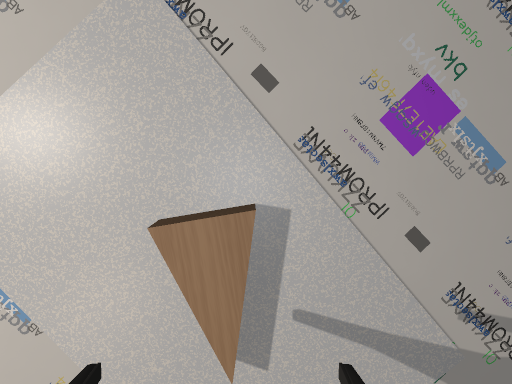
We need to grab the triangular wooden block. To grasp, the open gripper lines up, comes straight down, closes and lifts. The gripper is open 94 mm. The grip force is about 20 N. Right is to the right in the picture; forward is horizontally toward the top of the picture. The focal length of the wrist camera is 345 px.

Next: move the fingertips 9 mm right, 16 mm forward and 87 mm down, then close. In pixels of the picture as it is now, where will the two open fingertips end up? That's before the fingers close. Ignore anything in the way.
(172, 261) and (318, 262)

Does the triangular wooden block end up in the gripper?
No

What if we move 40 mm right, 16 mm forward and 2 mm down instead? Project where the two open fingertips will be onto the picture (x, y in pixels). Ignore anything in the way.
(202, 326) and (435, 327)

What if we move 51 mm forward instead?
(95, 242) and (341, 245)
